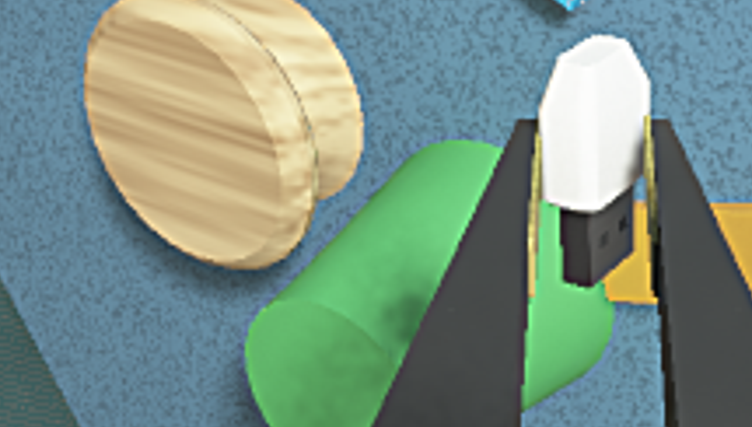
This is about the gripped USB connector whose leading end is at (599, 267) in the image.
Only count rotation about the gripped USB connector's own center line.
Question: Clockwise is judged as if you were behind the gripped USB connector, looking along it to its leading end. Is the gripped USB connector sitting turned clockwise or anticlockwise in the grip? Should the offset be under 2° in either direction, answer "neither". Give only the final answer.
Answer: clockwise
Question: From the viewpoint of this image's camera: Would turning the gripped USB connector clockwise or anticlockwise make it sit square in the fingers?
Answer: anticlockwise
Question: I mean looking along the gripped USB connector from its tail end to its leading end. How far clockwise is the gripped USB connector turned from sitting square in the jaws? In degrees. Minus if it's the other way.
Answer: +30
